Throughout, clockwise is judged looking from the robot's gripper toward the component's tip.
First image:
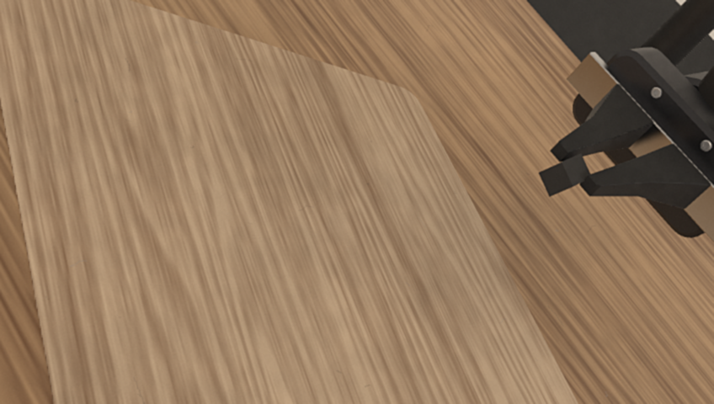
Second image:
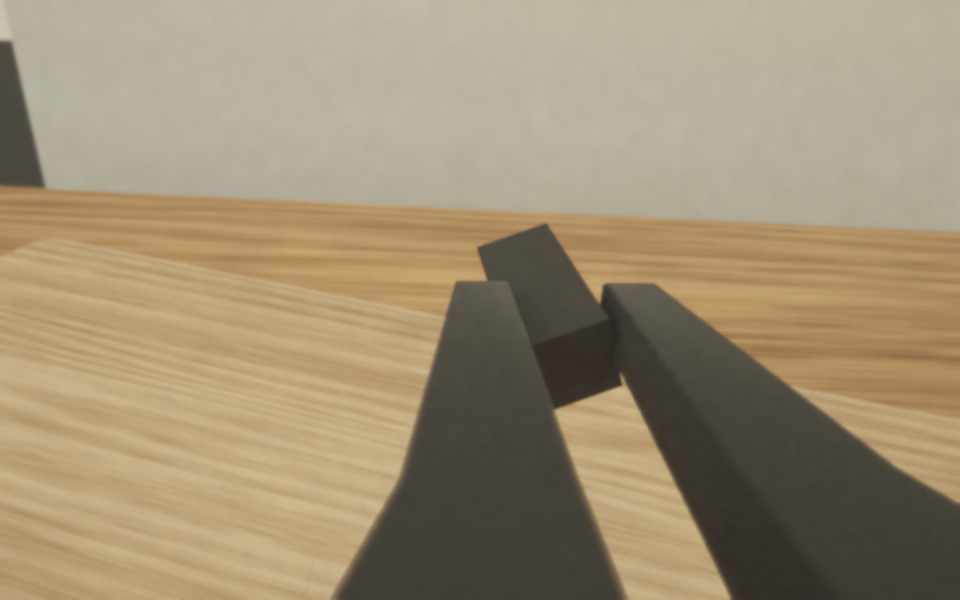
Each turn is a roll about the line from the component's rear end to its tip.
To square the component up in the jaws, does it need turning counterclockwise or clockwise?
clockwise
